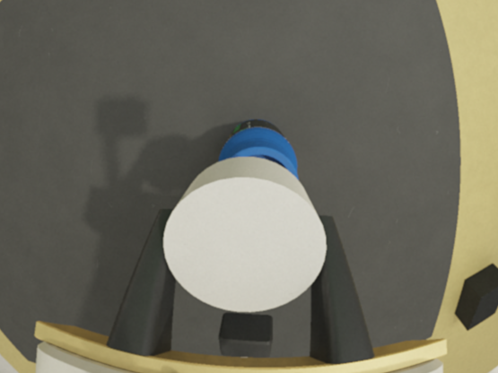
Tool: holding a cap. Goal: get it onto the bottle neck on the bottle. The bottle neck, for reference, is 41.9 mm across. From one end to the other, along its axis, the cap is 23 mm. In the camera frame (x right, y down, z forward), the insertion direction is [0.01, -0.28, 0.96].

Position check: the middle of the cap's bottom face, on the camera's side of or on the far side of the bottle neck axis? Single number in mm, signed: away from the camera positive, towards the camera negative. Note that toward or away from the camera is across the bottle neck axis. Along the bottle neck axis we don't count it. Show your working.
Leading end at [246, 219], bottle neck at [258, 186]
Gap along the axis ≈ 42.0 mm
Pushed straight on, it lands at [248, 182]
Its miss has a component of 4.9 px towards the camera
Scale that way ≈ 1.82 px/mm
Offset = 4.9 / 1.82 = 2.7 mm
Answer: -2.7
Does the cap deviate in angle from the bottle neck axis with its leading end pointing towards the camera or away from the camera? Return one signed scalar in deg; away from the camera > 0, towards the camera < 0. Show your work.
Leading end at [246, 219]
20 mm back along its center line: [244, 250]
If it were straight, that would be at [244, 250]
The difference has a component of 0.4 px towards the camera
At about 2.75 px/mm, that's 0.4 / 2.75 = 0.1 mm
Its tail end leans asin(0.1 / 20) = 0° that way
Answer: 0
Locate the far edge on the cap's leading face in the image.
[247, 270]
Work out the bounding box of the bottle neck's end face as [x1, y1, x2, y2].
[220, 148, 297, 221]
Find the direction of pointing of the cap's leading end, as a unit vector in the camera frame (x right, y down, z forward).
[0.02, -0.28, 0.96]
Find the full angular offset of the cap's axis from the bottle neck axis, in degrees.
1
